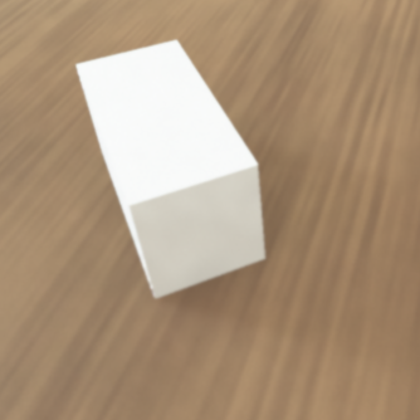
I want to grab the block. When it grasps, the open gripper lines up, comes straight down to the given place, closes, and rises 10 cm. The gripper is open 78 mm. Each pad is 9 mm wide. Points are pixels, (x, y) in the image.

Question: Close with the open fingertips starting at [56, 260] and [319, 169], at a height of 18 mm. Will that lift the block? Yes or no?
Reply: Yes
